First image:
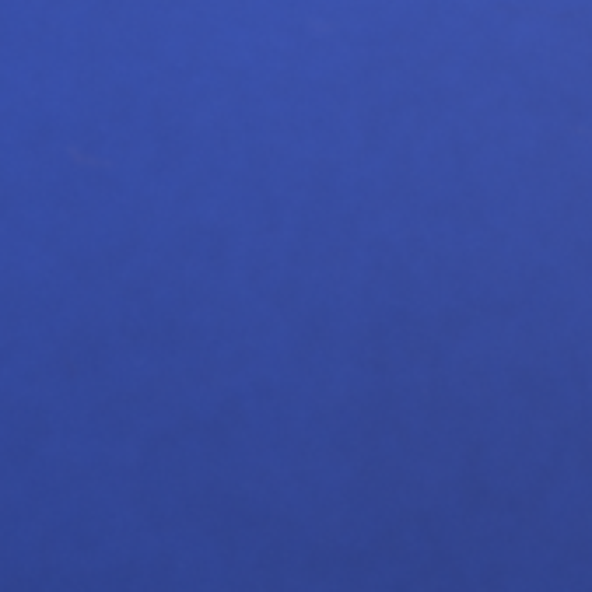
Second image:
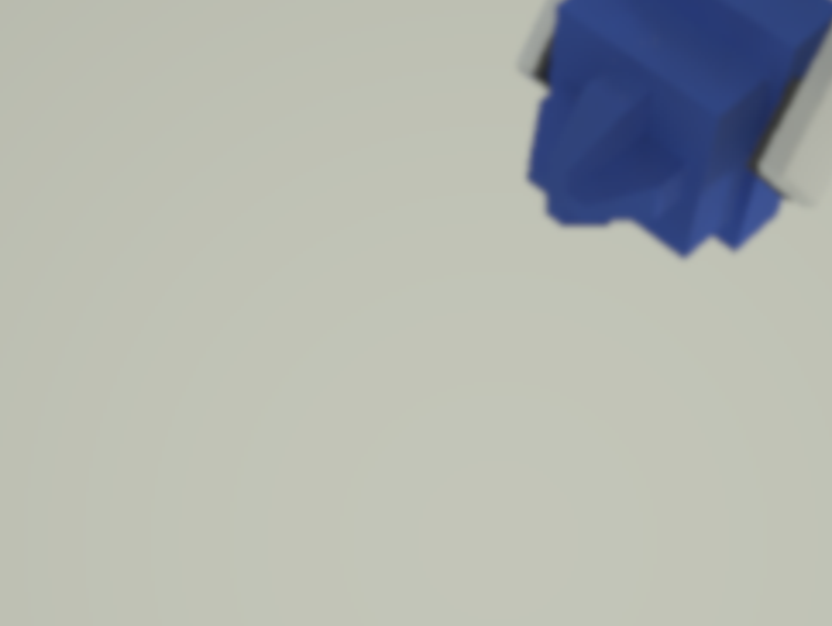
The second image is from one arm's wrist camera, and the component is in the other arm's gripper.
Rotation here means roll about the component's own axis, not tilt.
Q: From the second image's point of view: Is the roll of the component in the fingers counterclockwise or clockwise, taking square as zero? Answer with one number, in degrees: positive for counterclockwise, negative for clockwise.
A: -15

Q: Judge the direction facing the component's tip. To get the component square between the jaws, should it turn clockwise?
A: no

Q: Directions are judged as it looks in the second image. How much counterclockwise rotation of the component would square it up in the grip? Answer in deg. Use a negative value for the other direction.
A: +15

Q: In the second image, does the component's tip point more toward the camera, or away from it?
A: toward

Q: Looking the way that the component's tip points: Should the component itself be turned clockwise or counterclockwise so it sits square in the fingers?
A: clockwise
